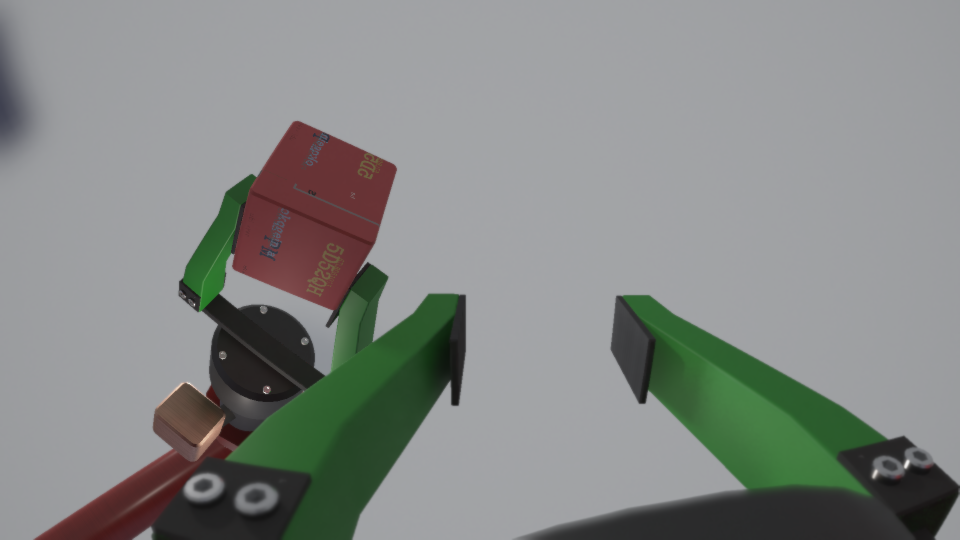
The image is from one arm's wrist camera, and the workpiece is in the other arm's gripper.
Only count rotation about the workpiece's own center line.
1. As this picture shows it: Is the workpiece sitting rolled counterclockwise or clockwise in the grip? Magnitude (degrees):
counterclockwise, 19°
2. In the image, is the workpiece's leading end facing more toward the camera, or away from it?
toward
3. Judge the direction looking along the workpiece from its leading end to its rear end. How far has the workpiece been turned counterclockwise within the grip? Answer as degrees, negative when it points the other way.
19
